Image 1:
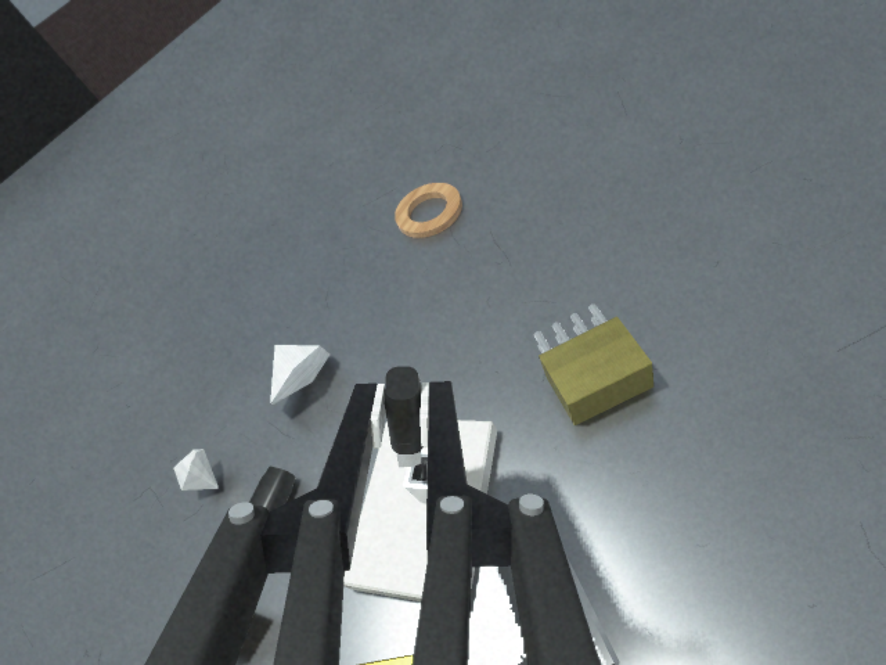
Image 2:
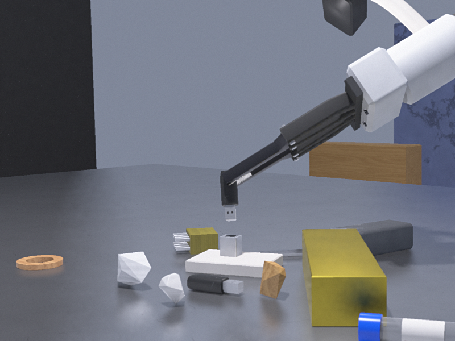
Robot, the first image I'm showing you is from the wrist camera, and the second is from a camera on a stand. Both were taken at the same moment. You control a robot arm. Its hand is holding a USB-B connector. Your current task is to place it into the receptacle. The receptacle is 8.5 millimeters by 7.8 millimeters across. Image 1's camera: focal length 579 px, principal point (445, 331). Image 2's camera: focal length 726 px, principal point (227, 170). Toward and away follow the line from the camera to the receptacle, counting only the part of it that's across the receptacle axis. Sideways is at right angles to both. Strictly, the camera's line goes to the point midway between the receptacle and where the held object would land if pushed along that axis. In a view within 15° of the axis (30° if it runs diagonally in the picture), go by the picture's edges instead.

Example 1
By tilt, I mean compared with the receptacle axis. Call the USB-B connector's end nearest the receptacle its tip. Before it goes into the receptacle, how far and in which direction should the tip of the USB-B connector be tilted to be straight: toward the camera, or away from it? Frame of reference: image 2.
18.3° away from the camera
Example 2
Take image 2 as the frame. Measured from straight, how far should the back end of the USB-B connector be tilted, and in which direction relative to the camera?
18.3°, toward the camera
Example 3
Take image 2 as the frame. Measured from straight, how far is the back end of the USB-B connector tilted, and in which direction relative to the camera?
18.3°, away from the camera
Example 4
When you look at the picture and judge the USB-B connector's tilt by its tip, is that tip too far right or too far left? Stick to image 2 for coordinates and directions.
The tip is too far right.
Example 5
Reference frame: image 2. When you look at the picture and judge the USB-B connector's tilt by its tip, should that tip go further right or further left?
The tip should go further left.
